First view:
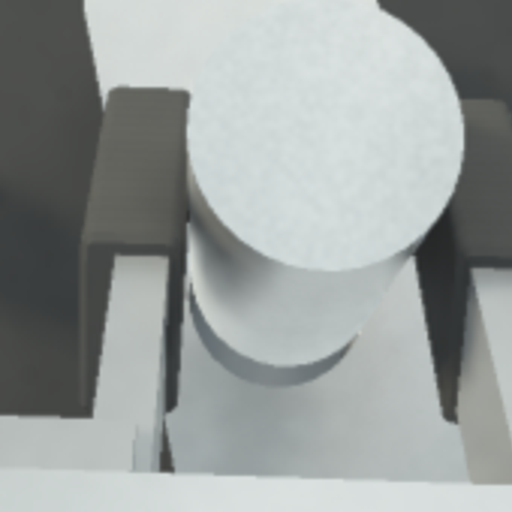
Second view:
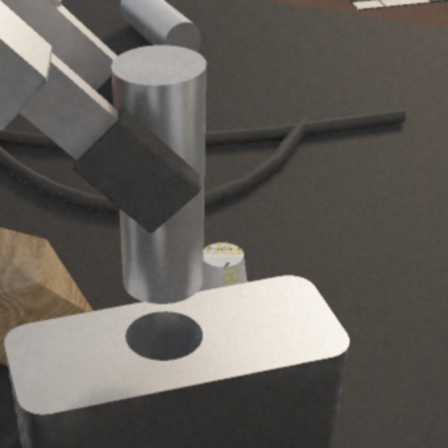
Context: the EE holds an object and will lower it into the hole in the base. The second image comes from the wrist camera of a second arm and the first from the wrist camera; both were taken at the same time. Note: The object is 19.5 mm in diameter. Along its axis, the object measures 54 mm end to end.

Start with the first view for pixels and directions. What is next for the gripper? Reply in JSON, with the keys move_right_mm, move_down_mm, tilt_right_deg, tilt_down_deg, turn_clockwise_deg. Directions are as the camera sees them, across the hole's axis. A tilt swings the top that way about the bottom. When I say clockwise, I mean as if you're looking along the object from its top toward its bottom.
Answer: {"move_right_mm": 0.0, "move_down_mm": 0.0, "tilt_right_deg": 0, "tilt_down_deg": 0, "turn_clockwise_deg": 0}
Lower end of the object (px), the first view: (285, 265)
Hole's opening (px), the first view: (277, 293)
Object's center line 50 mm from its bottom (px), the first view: (320, 144)
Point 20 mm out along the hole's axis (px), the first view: (286, 261)
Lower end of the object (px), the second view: (163, 279)
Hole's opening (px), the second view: (164, 335)
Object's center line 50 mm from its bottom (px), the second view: (159, 85)
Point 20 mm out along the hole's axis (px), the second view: (162, 271)
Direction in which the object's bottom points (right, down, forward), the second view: [0.04, 0.74, 0.67]
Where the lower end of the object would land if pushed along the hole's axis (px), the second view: (164, 335)
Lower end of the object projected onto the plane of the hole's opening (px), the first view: (277, 293)

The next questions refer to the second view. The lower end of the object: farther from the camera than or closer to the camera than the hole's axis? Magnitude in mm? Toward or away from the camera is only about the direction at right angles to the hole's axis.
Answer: 0.0 mm
